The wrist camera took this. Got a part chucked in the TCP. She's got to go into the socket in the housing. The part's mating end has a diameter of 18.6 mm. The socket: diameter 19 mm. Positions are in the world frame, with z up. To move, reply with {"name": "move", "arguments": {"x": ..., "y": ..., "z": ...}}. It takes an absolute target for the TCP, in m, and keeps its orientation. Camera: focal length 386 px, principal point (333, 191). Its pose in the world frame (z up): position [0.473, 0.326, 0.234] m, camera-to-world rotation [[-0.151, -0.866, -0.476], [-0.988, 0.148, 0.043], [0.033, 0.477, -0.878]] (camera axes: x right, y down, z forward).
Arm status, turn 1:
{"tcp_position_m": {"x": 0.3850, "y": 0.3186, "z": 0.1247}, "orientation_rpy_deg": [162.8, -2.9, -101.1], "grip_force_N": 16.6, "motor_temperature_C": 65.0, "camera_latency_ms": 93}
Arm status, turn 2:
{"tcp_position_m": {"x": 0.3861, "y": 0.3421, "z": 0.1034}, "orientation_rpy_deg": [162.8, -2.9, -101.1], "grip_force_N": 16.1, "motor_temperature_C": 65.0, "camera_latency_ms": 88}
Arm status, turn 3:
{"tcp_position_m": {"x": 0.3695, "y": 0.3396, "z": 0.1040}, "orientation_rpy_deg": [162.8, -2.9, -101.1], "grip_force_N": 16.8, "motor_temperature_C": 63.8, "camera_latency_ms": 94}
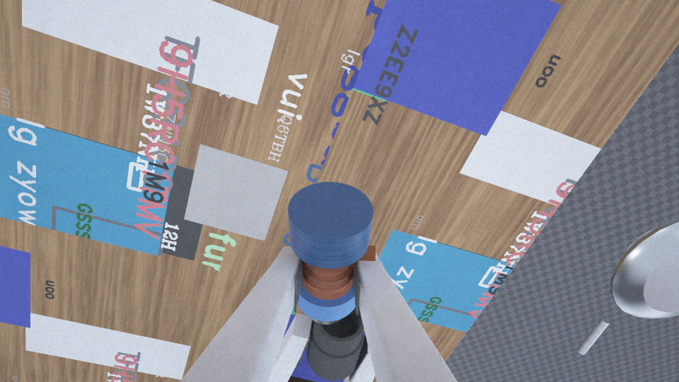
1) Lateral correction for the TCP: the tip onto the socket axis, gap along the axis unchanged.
{"name": "move", "arguments": {"x": 0.3677, "y": 0.3321, "z": 0.1030}}
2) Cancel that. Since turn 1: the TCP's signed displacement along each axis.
{"x": -0.0155, "y": 0.0210, "z": -0.0207}
